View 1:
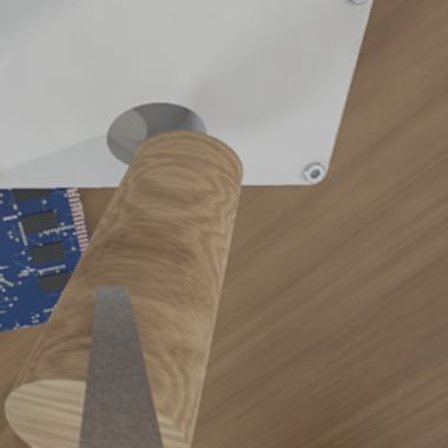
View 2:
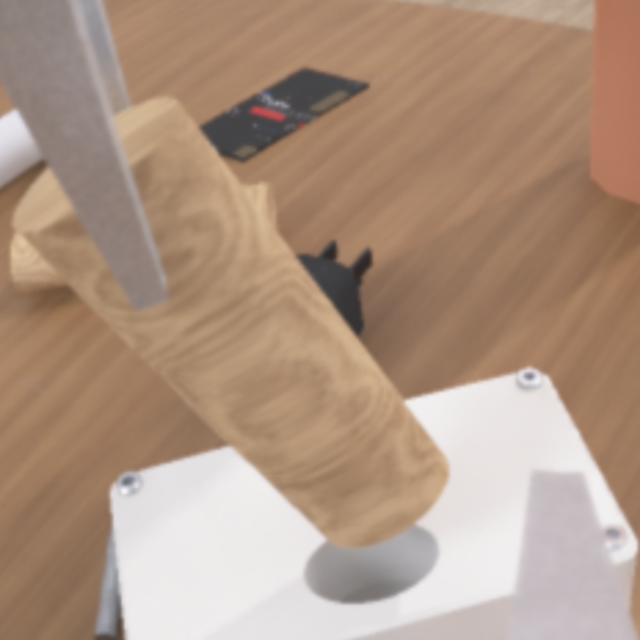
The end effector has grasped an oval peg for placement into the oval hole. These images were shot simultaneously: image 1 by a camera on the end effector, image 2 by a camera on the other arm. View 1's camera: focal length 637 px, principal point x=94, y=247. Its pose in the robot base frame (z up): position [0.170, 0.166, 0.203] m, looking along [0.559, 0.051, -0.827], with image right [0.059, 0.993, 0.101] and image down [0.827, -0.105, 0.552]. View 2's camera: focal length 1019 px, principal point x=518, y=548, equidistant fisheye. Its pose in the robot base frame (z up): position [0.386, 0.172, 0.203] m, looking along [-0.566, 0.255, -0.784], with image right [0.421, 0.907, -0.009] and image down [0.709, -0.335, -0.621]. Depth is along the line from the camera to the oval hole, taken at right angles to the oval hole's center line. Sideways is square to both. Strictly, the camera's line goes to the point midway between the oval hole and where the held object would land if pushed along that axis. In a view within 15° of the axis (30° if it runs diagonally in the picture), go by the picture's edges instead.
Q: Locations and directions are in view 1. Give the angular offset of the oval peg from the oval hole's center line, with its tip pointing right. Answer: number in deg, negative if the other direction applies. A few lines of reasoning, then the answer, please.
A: Tip at x=188, y=166
50 mm back along its center line: x=151, y=270
If it were straight, that would be at x=241, y=273
The difference has a component of 79.8 px left
At about 4.78 px/mm, that's 79.8 / 4.78 = 16.7 mm
Its tail end leans asin(16.7 / 50) = 20° that way, so its tip points right
=> 20
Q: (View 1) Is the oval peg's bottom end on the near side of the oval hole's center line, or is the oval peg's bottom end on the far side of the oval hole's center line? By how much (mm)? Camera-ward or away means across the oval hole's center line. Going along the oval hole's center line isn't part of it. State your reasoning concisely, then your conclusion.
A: View 1: tip at x=188, y=166, oval hole at x=156, y=137
View 2: tip at x=384, y=495, oval hole at x=371, y=561
Let g be the gap along the axis, d the offset away from view 1's camera, and s the offset to the right in view 1
s ≈ 4.4 mm
In view 1 it looks 11.0 mm out along the axis: 0.44 g + 0.9 d - 0.02 s = 11.0
In view 2 it looks 12.6 mm out along the axis: 0.62 g - 0.65 d + 0.44 s = 12.6
Solving: g = 19.9 mm, d = 2.6 mm
=> Far side, 2.6 mm
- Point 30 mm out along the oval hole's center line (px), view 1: x=177, y=184
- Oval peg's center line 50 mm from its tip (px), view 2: x=251, y=346
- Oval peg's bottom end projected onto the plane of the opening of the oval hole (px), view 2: x=394, y=555
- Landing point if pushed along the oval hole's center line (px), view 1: x=173, y=137
